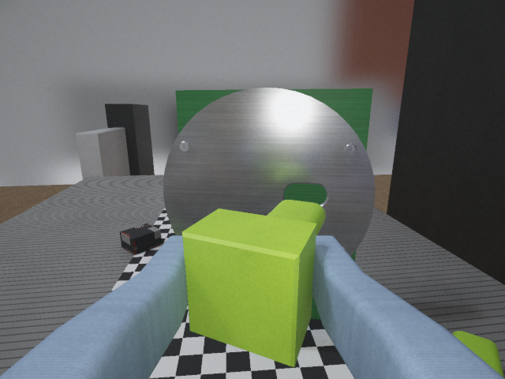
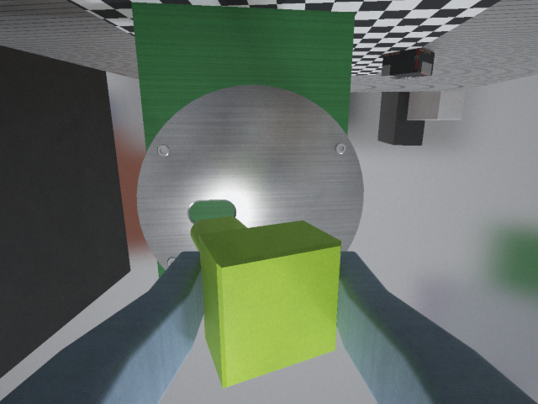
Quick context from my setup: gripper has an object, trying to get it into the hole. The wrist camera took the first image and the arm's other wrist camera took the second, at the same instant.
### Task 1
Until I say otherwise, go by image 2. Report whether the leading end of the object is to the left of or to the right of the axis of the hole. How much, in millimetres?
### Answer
3.5 mm right
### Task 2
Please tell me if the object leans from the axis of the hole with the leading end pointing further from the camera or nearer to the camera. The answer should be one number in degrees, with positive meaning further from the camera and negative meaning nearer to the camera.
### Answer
+4
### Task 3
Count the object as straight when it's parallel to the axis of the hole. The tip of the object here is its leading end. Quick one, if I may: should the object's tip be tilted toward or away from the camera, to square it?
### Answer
Toward
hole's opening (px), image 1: (305, 195)
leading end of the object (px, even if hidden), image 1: (301, 212)
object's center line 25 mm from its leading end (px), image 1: (288, 229)
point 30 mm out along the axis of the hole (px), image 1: (307, 210)
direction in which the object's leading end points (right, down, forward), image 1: [0.40, -0.26, 0.88]
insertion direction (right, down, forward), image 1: [0.13, -0.26, 0.96]
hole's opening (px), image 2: (212, 212)
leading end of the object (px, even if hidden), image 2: (216, 229)
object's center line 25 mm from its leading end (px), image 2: (230, 246)
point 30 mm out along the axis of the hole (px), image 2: (209, 229)
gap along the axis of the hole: 32.0 mm
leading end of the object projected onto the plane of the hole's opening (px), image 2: (218, 212)
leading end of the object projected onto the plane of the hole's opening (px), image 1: (299, 195)
